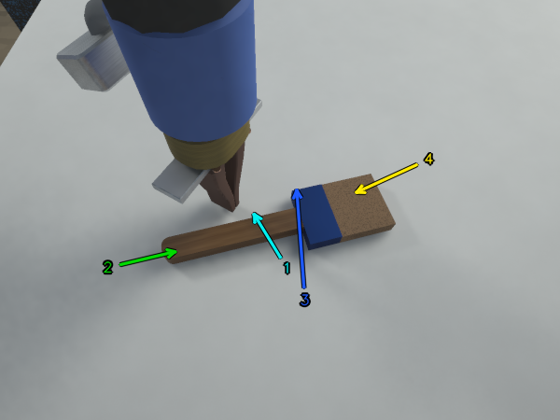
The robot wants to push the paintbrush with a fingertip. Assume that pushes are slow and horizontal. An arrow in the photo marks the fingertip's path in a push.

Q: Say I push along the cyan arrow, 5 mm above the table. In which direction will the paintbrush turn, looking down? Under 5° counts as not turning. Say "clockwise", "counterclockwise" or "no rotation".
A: clockwise
